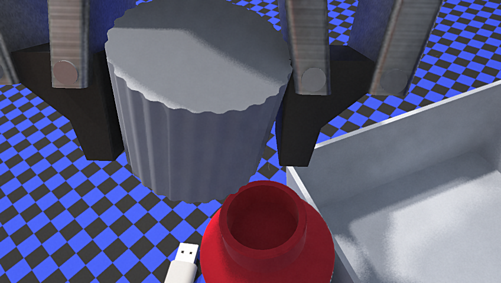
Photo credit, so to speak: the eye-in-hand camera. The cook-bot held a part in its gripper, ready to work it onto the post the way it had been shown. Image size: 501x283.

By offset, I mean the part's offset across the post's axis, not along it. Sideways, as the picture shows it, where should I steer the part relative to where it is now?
Further right
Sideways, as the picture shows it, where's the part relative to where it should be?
Too far left
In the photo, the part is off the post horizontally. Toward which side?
The left side
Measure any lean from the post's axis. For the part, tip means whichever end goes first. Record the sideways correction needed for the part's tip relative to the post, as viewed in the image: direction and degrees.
Right, 14°
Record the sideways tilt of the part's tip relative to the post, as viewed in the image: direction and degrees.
Left, 14°
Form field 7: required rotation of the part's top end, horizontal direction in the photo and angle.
Left, 14°
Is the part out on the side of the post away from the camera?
Yes
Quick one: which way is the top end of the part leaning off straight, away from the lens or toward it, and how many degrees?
Toward the lens, 7°
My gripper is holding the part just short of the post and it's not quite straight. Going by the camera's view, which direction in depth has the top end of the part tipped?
Toward the camera
